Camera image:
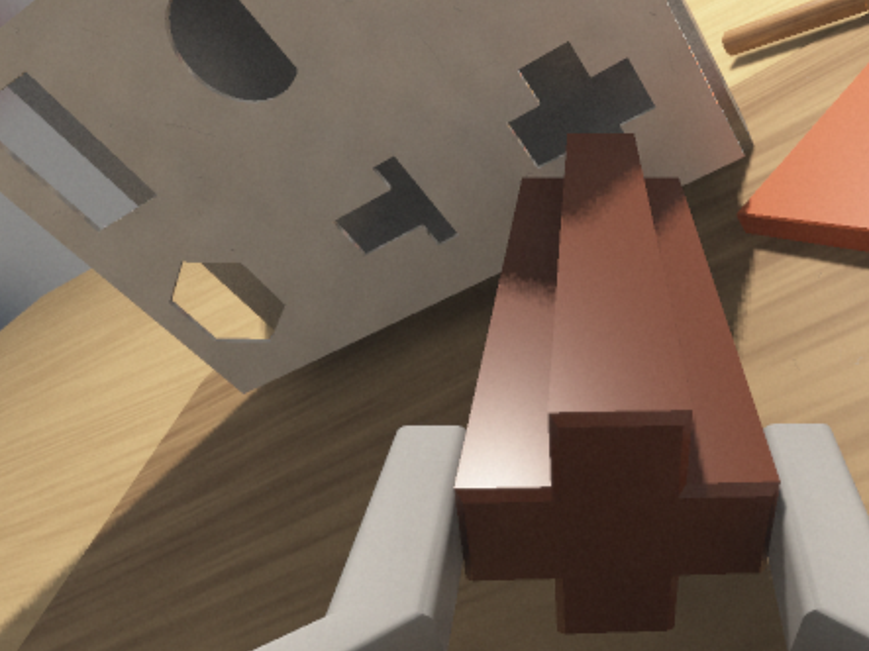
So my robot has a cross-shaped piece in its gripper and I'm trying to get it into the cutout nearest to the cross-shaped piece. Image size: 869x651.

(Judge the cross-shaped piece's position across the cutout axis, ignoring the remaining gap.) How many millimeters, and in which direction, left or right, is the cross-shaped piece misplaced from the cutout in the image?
8.0 mm, right
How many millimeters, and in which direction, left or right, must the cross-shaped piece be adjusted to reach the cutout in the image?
8.0 mm, left
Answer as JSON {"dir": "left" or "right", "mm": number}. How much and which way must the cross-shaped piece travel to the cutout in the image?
{"dir": "left", "mm": 8.0}
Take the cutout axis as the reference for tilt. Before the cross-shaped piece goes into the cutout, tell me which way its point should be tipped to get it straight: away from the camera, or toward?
Toward
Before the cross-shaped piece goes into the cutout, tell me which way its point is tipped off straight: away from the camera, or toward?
Away
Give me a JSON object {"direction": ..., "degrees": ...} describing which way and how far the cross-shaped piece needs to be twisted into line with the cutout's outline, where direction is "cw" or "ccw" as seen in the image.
{"direction": "ccw", "degrees": 30}
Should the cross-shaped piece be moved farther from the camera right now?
No
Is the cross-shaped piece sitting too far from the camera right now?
Yes
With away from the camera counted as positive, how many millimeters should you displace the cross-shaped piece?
-12.5 mm
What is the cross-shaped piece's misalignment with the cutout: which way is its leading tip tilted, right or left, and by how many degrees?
Left, 2 degrees
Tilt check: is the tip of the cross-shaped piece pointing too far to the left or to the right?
left
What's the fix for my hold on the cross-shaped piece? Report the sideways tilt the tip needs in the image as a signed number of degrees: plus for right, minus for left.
2°
